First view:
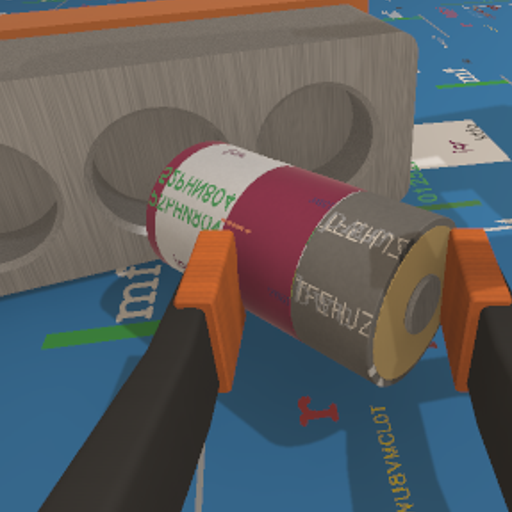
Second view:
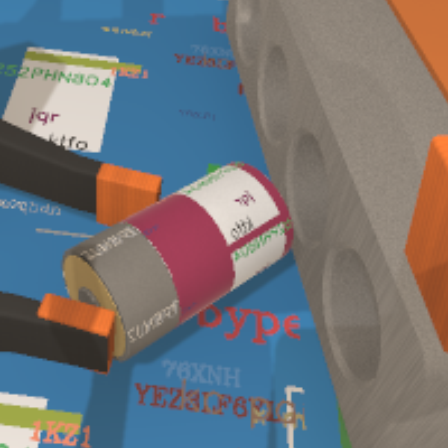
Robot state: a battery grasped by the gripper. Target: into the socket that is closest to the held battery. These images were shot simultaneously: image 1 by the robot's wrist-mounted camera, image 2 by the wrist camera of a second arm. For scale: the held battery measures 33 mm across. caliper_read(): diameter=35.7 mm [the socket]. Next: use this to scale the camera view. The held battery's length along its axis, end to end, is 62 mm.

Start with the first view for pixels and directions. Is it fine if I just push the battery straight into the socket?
Not yet. Swing the battery's back end 30.8° to the left, pivoting on its tip. Move the battery 8 mm to the left and 1 mm toward the viewer. Then push it straight in.
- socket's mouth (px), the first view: (163, 175)
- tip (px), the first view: (203, 205)
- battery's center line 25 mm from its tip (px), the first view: (277, 238)
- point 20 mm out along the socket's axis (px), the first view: (172, 213)
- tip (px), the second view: (254, 209)
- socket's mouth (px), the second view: (305, 187)
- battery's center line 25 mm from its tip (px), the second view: (194, 245)
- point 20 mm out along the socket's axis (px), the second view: (245, 189)
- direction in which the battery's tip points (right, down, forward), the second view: [0.79, -0.34, 0.51]
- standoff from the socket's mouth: 19 mm
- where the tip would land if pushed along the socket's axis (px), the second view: (311, 207)
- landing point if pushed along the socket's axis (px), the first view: (192, 172)

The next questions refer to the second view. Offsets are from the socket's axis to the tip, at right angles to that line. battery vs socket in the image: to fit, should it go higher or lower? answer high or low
high
